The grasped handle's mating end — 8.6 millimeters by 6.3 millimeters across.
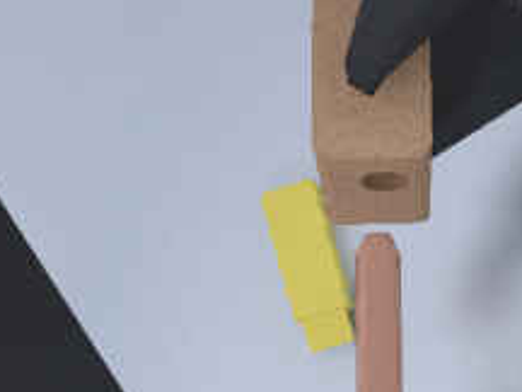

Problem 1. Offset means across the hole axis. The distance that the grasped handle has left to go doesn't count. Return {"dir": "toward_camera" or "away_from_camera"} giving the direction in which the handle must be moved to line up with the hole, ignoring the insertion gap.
{"dir": "away_from_camera"}

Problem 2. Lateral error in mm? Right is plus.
-1.5 mm

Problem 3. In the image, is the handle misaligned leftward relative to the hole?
Yes
